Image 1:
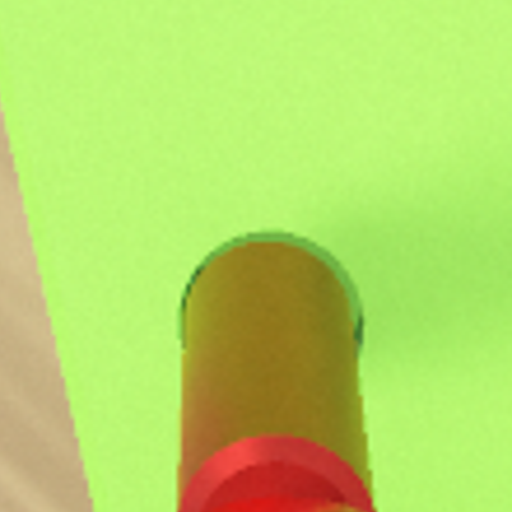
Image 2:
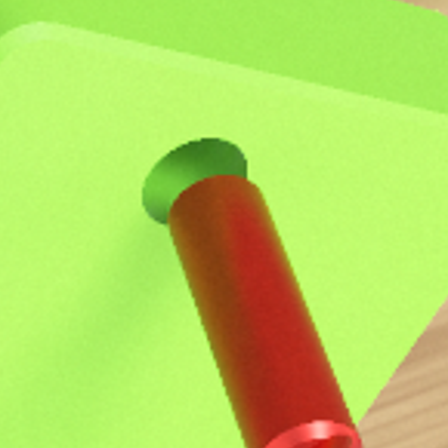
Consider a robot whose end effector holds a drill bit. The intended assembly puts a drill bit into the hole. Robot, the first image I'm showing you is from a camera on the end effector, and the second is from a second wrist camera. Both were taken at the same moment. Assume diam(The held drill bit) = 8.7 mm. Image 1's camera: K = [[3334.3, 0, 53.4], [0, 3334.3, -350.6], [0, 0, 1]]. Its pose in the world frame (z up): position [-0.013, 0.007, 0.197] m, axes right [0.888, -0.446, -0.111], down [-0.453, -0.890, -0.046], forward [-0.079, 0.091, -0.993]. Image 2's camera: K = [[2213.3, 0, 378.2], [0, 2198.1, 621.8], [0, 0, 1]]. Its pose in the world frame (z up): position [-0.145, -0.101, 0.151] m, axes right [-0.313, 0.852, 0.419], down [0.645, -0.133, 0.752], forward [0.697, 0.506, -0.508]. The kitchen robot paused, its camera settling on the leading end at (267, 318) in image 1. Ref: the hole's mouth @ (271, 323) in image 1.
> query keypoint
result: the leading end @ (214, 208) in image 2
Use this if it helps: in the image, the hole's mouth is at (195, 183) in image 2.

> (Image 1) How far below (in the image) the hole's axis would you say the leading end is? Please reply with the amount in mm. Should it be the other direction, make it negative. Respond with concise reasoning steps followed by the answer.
Leading end at (267, 318), hole at (271, 323)
Gap along the axis ≈ 3.0 mm
Pushed straight in, it lands at (270, 309)
Its miss has a component of 14.7 px up in the image
Scale that way ≈ 19.11 px/mm
Offset = 14.7 / 19.11 = 0.8 mm
Final answer: -0.8
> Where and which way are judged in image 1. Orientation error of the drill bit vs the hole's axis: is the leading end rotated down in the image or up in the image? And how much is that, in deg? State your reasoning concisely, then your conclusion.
Leading end at (267, 318)
20 mm back along its center line: (273, 449)
If it were straight, that would be at (246, 384)
The difference has a component of 65.0 px down in the image
At about 21.99 px/mm, that's 65.0 / 21.99 = 3.0 mm
Its back end leans asin(3.0 / 20) = 9° that way, so its leading end points up in the image
Final answer: Up, 9 degrees
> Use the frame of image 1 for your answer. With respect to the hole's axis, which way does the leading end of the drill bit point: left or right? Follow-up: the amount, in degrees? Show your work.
Leading end at (267, 318)
20 mm back along its center line: (273, 449)
If it were straight, that would be at (246, 384)
The difference has a component of 25.8 px right
At about 21.8 px/mm, that's 25.8 / 21.8 = 1.2 mm
Its back end leans asin(1.2 / 20) = 3° that way, so its leading end points left
Final answer: Left, 3 degrees
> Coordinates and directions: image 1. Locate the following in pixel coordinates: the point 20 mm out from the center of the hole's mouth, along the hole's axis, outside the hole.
(251, 390)
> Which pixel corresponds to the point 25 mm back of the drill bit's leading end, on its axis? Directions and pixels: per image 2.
(290, 412)
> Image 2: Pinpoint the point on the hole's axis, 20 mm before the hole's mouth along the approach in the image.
(288, 342)
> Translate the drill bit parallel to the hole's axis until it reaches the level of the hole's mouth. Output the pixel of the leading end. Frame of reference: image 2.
(201, 185)
